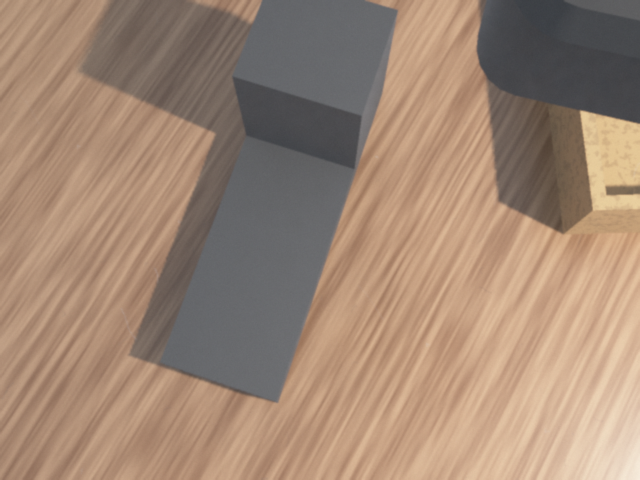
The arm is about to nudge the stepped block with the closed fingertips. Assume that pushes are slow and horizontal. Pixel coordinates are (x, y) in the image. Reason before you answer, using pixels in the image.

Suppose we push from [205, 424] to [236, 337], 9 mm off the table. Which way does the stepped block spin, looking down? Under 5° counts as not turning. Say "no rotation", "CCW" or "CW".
Center of mass: [297, 147]
The line of the push goes through the center of mass.
That leaves almost no lever to turn it.
Answer: no rotation
